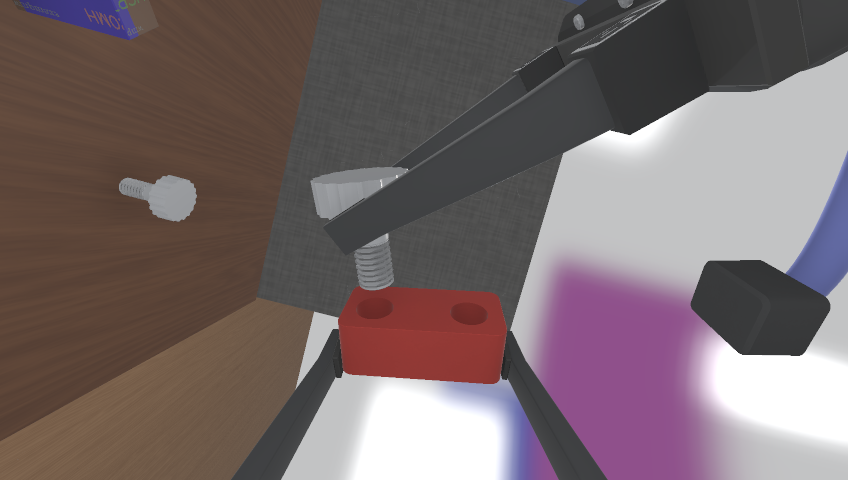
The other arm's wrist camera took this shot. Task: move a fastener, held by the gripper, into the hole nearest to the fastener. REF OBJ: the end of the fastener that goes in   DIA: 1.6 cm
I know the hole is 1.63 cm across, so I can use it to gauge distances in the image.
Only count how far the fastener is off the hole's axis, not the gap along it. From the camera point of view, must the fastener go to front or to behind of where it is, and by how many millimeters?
To front, 7.1 mm
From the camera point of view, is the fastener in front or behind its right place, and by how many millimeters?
Behind, 7.1 mm
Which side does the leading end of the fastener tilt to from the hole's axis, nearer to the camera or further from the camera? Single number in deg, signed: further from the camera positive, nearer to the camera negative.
-4
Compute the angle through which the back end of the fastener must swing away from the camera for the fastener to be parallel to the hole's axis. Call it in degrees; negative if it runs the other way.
-4
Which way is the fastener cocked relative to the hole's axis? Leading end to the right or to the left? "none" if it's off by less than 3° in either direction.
right
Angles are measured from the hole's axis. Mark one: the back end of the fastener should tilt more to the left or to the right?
right
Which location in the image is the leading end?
(376, 282)
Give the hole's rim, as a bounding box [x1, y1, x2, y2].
[356, 297, 393, 319]
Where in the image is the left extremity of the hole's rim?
(355, 309)
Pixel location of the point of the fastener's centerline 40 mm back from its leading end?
(363, 194)
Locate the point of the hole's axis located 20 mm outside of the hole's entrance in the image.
(372, 267)
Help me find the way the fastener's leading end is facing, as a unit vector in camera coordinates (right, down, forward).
[0.08, 0.93, 0.35]
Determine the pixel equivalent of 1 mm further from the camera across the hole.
1.3
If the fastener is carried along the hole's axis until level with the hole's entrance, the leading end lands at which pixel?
(377, 298)
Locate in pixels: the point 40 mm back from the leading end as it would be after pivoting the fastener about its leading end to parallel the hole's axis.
(372, 195)
